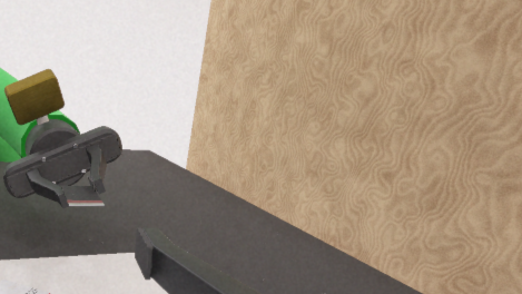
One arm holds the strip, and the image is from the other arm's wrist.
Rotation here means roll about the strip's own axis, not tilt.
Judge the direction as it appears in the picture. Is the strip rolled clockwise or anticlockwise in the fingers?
Clockwise

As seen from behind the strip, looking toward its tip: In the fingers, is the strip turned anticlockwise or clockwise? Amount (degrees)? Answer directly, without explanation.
23° anticlockwise

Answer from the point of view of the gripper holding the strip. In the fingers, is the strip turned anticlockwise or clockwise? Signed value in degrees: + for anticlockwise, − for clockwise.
23
